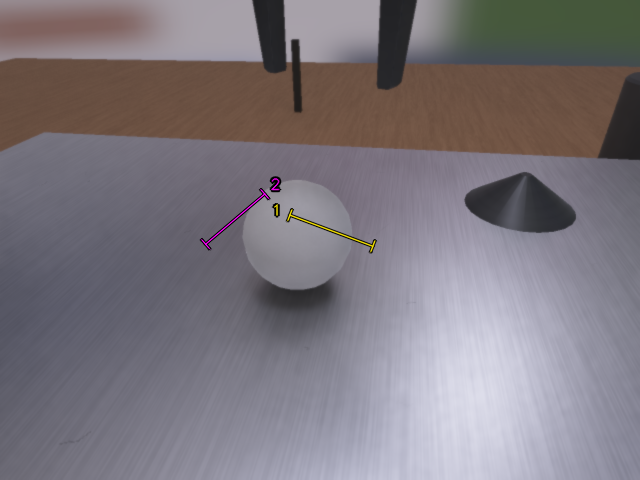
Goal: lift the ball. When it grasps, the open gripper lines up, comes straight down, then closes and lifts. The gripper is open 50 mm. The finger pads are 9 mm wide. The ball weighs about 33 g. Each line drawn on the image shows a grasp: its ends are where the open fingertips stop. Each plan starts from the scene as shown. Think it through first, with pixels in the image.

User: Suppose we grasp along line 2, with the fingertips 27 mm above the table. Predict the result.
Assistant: Open fingertips: [205, 244] and [264, 194]
Way in: clear.
Between the pads: nothing. They close 3 mm to the side of it.
Answer: The fingers miss it, and close on air.

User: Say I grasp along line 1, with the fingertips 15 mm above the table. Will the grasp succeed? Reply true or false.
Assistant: Open fingertips: [289, 215] and [372, 246]
Way in: clear.
The fingers overlap it by 23 mm from their tips.
They only catch its edge, so the first finger pushes it aside.
Answer: false
